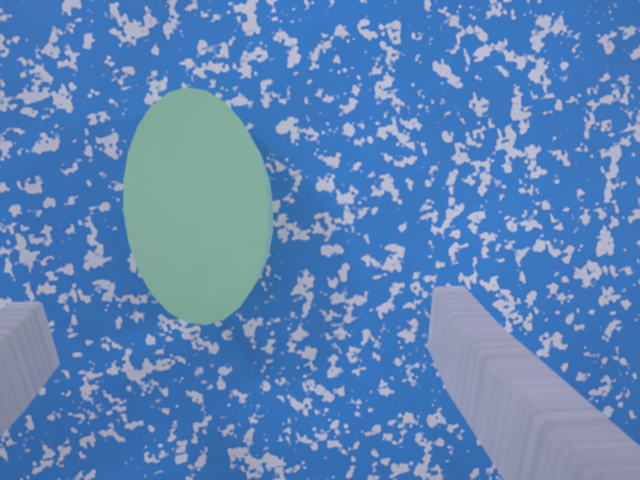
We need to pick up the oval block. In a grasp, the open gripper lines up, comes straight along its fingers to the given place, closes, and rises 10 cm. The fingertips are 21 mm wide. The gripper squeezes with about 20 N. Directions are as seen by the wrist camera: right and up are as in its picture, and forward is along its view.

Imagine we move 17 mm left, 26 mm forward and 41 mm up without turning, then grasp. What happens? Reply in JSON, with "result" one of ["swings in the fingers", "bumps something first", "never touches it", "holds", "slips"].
{"result": "holds"}

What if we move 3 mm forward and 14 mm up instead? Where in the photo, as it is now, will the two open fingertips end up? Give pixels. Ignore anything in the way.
(58, 282) and (427, 269)

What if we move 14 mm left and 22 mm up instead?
(2, 253) and (382, 241)

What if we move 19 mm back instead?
(4, 351) and (448, 333)

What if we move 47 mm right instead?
(219, 334) and (592, 319)
